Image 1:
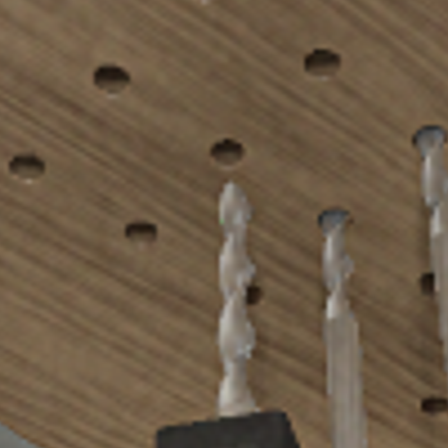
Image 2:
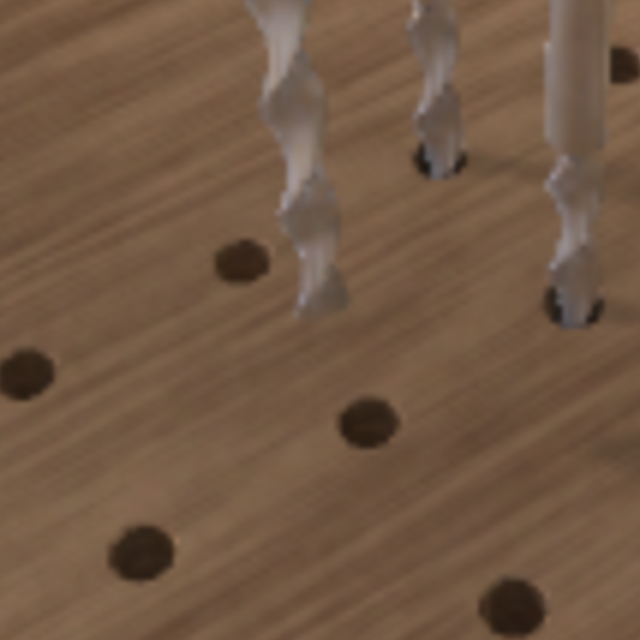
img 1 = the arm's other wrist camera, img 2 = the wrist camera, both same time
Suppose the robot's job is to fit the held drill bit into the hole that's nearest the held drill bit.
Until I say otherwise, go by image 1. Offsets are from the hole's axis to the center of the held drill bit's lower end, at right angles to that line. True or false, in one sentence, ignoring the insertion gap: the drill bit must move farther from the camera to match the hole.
True, it must move farther from the camera.
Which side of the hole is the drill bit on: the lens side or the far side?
the lens side
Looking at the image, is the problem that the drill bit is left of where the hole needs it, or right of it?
It's right of it.
